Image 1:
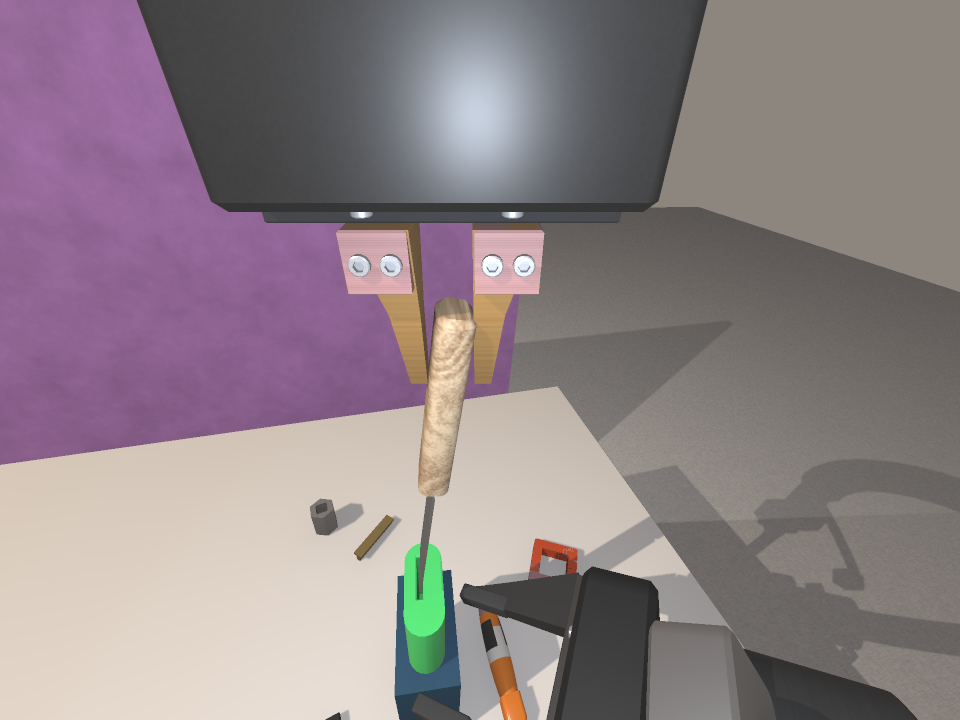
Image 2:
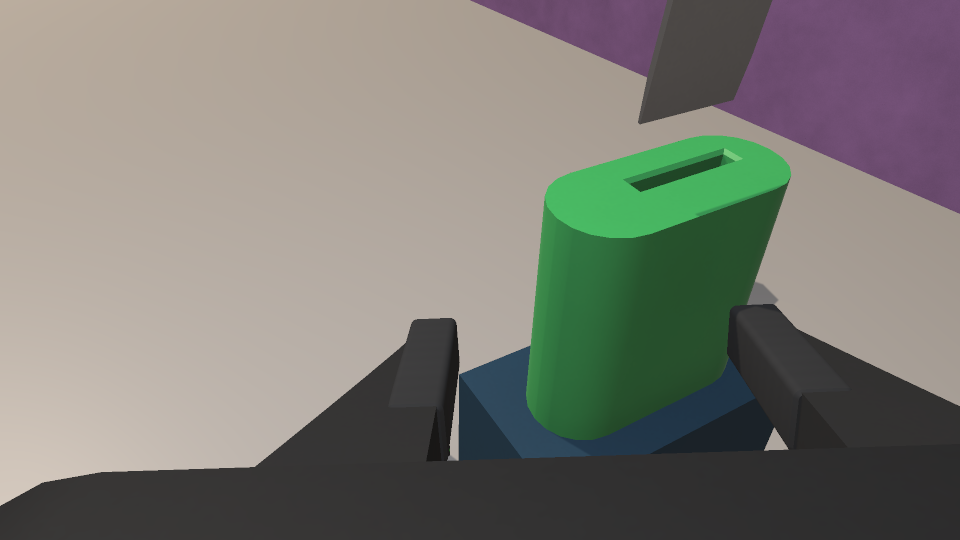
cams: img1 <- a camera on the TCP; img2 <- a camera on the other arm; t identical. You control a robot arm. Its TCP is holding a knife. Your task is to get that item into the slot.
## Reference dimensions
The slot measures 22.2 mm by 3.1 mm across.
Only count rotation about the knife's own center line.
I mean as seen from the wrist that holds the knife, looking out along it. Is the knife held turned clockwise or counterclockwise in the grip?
Counterclockwise
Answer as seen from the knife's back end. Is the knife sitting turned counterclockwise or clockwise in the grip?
Counterclockwise
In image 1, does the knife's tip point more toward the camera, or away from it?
Away
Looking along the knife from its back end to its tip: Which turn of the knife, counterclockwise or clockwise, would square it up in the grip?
Clockwise
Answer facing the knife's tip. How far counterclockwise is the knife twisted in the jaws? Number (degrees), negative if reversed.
-7.5
